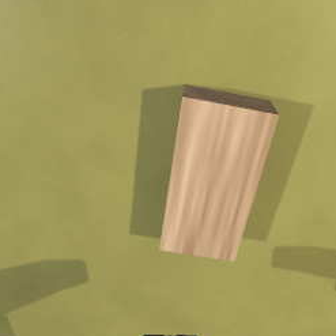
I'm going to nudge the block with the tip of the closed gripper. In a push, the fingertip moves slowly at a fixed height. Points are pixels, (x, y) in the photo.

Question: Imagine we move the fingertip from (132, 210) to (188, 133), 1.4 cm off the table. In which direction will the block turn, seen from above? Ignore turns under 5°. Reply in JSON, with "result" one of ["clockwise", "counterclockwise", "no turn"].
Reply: {"result": "clockwise"}
